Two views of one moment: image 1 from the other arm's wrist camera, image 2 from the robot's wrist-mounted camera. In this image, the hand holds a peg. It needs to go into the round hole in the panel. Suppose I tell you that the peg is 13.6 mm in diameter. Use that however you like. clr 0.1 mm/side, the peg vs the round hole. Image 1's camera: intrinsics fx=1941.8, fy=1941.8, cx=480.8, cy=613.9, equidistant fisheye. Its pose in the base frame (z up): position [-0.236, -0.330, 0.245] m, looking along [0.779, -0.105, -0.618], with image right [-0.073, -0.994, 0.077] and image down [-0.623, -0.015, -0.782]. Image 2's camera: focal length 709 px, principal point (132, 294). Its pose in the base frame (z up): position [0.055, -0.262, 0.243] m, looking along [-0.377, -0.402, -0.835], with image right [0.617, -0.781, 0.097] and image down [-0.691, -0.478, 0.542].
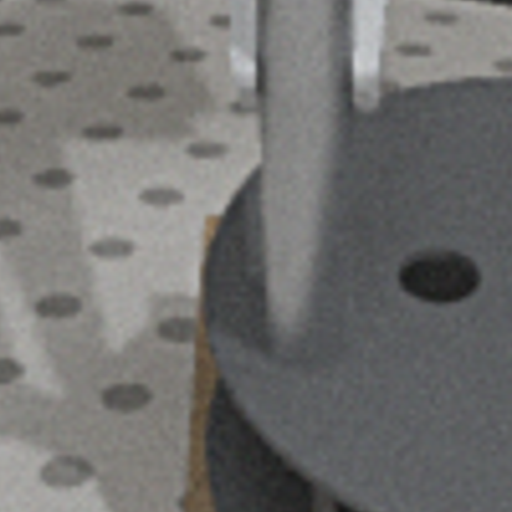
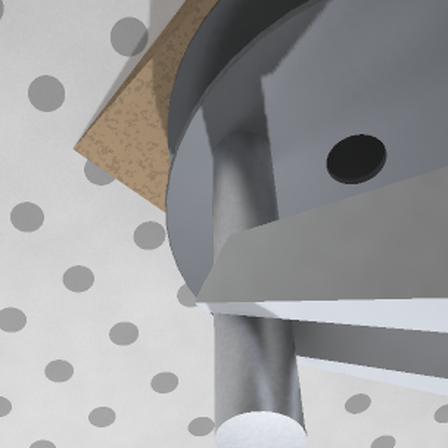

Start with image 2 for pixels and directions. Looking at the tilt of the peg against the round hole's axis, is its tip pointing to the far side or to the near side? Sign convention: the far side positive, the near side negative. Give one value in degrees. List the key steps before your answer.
If it were straight, the peg would be seen about 33° from end-on
It's seen about 31° from end-on
Its back end leans 33 - 31 = 2° to the near side, so its tip points to the far side
Answer: +2
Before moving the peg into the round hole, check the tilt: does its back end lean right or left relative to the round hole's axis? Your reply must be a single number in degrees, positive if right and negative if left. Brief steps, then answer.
Tip at (241, 156)
50 mm back along its center line: (251, 299)
If it were straight, that would be at (258, 305)
The difference has a component of 5.7 px left
At about 5.48 px/mm, that's 5.7 / 5.48 = 1.0 mm
Its back end leans asin(1.0 / 50) = 1° that way, so its tip points right
Answer: -1
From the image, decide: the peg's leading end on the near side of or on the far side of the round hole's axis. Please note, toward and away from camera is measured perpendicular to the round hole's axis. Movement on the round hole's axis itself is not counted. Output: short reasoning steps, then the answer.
Image 2: tip at (241, 156), round hole at (356, 160)
Image 1: tip at (309, 339), round hole at (439, 275)
Let g be the gap along the axis, d the offset away from image 2's camera, and s the offset to the right in image 2
s ≈ -25.2 mm
In image 2 it looks -9.7 mm out along the axis: 0.58 g + 0.81 d + 0.1 s = -9.7
In image 1 it looks -12.1 mm out along the axis: 0.75 g - 0.29 d + 0.6 s = -12.1
Solving: g = 0.5 mm, d = -9.2 mm
Answer: Near side
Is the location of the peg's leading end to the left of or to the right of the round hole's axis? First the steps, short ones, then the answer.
Tip at (241, 156), round hole at (356, 160)
Gap along the axis ≈ 0.4 mm
Pushed straight in, it lands at (241, 155)
Its miss has a component of 111.0 px left
Scale that way ≈ 4.4 px/mm
Offset = 111.0 / 4.4 = 25.2 mm
Answer: Left
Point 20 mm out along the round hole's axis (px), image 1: (449, 182)
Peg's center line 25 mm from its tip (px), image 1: (308, 219)
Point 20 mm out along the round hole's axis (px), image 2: (373, 211)
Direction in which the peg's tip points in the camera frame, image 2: [0.08, -0.67, 0.74]
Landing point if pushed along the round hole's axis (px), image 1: (309, 341)
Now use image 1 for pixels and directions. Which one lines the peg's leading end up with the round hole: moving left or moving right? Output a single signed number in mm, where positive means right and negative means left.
+20.1
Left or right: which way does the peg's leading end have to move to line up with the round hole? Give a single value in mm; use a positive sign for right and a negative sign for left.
+20.1
